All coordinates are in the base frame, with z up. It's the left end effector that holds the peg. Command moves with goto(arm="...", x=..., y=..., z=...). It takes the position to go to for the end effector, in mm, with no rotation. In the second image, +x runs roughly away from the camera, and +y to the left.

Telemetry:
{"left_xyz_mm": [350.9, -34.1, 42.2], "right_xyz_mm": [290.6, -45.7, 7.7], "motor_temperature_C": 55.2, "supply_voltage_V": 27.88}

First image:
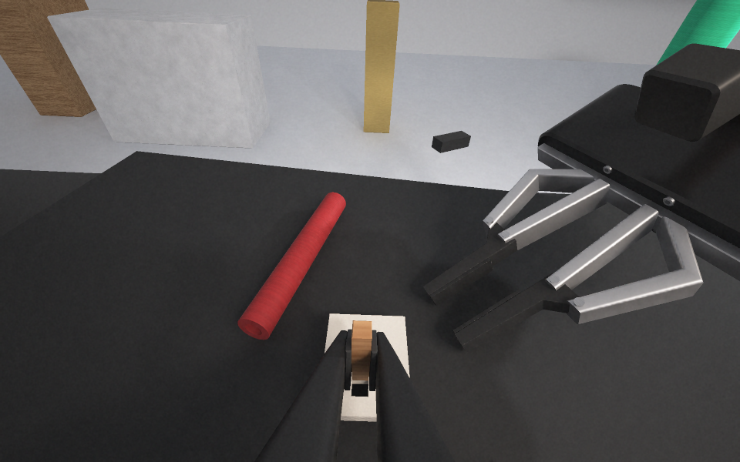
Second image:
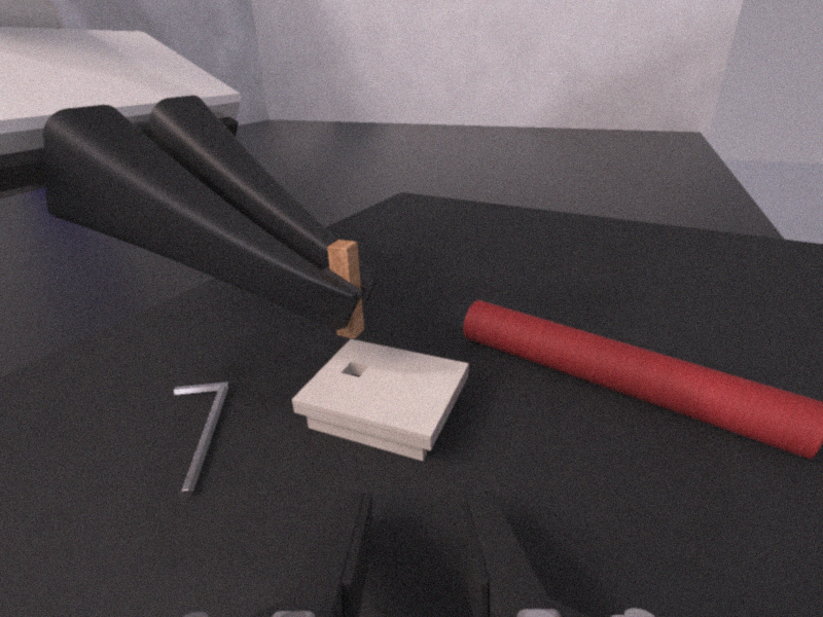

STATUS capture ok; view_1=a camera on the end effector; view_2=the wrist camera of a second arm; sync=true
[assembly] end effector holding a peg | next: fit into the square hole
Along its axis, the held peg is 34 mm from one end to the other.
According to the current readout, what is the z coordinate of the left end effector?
42.2 mm
